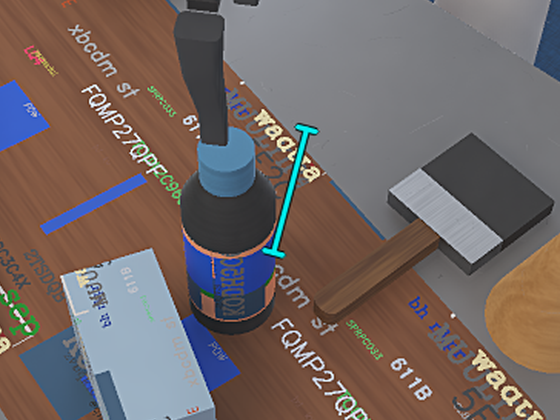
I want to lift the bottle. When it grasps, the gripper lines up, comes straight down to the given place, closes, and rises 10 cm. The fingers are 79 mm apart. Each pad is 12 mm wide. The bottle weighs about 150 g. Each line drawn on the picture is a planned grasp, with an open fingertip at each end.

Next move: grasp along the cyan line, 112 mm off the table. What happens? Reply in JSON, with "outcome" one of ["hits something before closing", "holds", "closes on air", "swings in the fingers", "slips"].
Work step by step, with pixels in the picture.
Open fingertips: (273, 252) and (306, 129)
Way in: clear.
Between the pads: nothing. They close 12 mm to the side of it.
Answer: {"outcome": "closes on air"}
